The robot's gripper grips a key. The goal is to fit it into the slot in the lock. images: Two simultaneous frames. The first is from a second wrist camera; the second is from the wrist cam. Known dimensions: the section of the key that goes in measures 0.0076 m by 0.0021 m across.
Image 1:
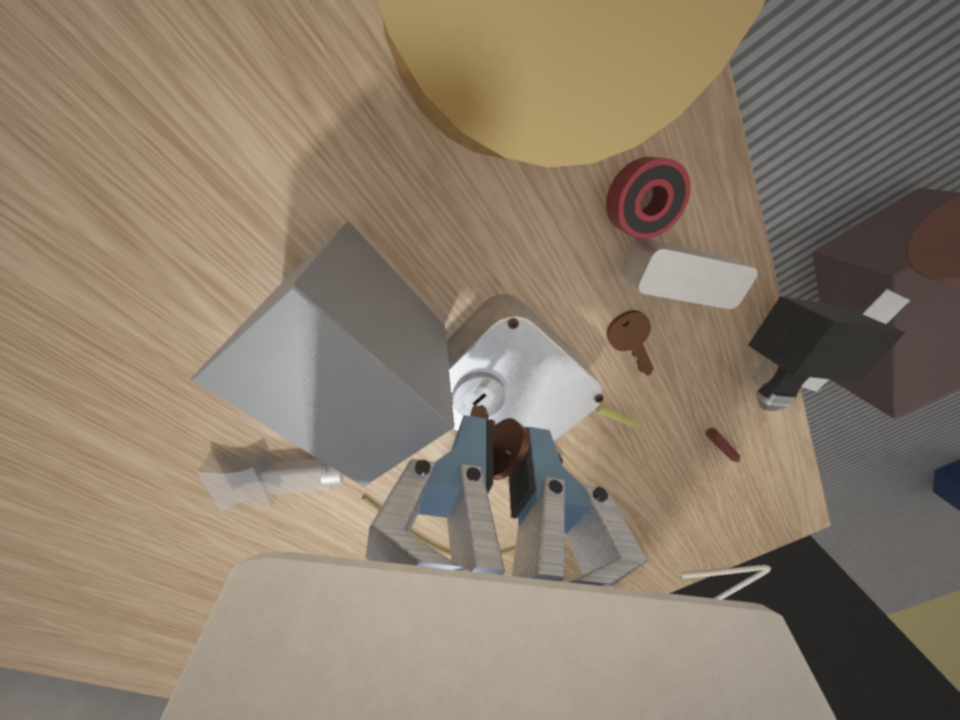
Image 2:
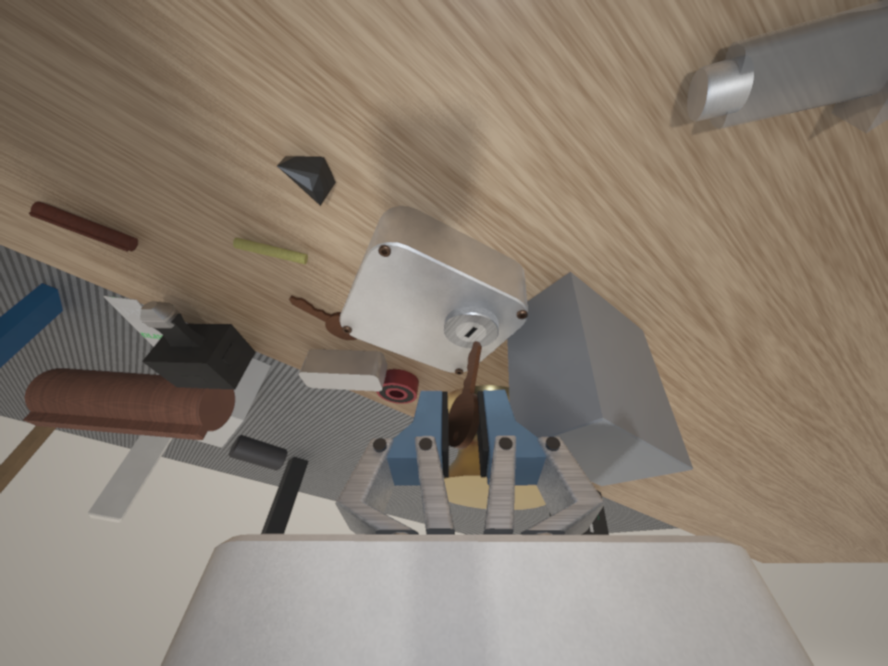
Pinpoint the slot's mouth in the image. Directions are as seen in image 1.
(479, 399)
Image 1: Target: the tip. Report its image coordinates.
(475, 406)
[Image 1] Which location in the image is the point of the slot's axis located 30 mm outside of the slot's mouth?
(488, 446)
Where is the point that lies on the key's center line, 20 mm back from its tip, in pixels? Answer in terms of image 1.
(489, 428)
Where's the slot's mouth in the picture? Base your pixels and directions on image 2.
(470, 332)
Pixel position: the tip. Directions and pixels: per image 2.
(476, 342)
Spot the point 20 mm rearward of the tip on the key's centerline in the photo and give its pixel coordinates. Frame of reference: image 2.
(468, 385)
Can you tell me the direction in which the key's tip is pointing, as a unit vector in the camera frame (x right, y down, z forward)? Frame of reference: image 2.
[0.21, -0.90, 0.39]
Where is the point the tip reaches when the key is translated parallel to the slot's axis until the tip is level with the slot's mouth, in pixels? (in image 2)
(477, 332)
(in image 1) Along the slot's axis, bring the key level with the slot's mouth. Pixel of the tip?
(473, 398)
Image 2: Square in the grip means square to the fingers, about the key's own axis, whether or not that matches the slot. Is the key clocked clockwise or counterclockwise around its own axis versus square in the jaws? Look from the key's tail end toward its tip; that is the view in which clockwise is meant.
Clockwise
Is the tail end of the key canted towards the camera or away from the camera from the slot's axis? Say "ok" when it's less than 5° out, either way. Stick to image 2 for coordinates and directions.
Away
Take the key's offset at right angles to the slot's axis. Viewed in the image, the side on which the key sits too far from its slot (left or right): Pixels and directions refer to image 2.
Right
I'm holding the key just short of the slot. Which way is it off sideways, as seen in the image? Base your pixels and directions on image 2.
Right.
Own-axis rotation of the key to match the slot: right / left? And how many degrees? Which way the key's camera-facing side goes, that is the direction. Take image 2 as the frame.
0°
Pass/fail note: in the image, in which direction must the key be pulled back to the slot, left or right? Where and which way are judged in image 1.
Right
